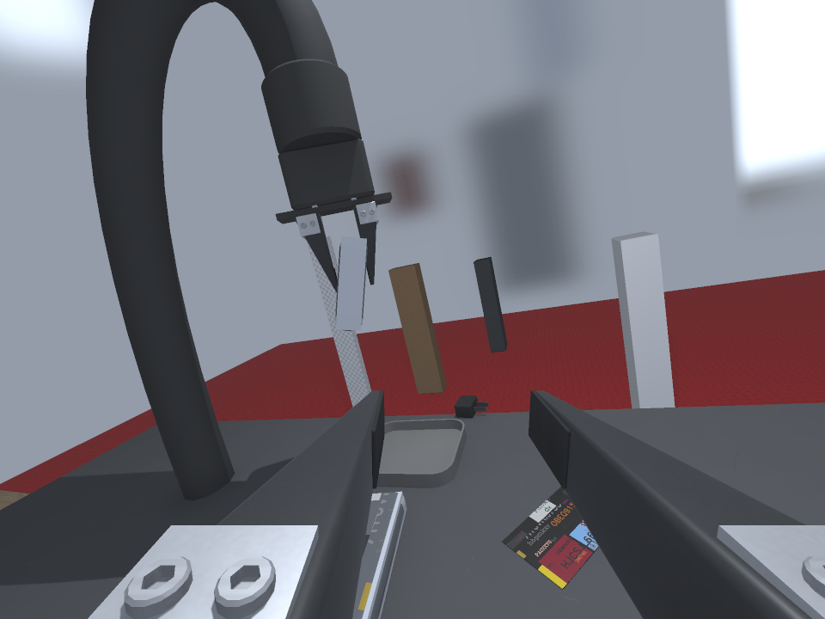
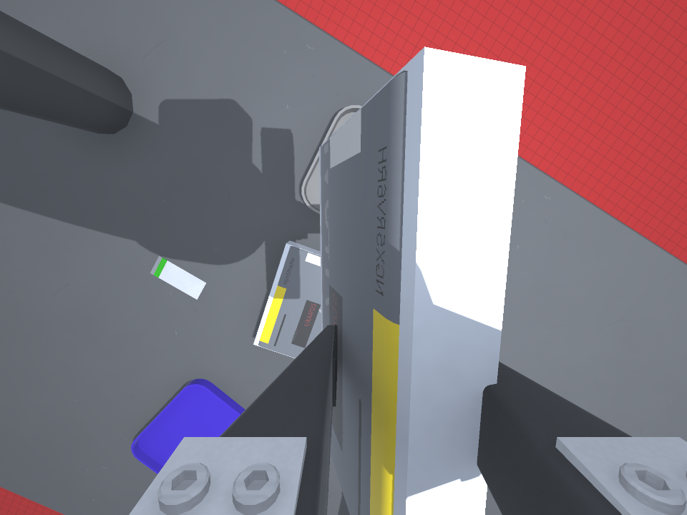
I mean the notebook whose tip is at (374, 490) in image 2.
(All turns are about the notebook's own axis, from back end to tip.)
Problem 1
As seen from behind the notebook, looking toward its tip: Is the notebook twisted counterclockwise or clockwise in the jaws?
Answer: counterclockwise
